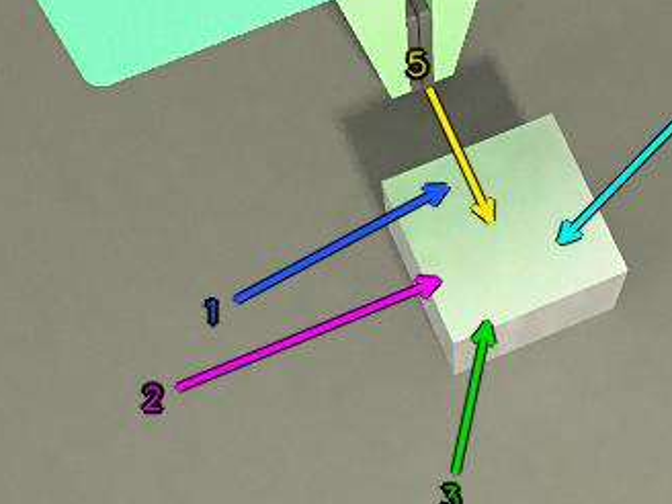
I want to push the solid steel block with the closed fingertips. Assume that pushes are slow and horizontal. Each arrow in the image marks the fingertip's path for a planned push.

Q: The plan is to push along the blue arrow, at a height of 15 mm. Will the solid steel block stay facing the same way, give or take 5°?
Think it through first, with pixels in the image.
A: The push goes from (237, 299) to (444, 187).
In the image, it goes mostly right.
The center of mass is at (502, 247). Projected to the push's height, it's at (502, 240).
The push's line passes above the center of mass.
Pushing right, above the center of mass, turns it clockwise.
Answer: No.
